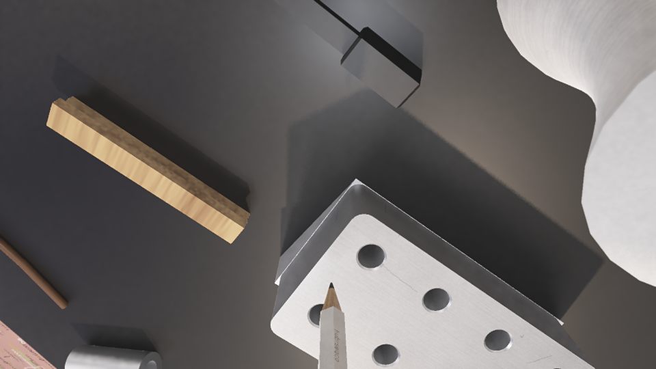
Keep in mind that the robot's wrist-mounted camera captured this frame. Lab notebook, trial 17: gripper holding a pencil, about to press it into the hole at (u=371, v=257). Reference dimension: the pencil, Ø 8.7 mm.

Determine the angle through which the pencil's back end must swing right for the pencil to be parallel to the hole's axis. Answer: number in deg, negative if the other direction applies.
0
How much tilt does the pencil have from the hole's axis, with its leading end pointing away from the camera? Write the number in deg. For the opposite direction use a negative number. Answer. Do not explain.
-1
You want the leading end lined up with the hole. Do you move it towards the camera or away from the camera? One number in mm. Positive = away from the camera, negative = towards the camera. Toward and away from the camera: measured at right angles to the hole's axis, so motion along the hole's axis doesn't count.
-4.0
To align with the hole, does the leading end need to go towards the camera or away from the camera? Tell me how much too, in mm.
towards, 4.0 mm
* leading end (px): (331, 283)
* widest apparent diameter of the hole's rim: 27 px
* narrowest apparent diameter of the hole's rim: 24 px
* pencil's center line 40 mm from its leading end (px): (332, 361)
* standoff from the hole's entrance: 9.8 mm
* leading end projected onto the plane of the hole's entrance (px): (331, 269)
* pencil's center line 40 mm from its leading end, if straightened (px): (331, 359)
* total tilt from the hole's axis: 1°
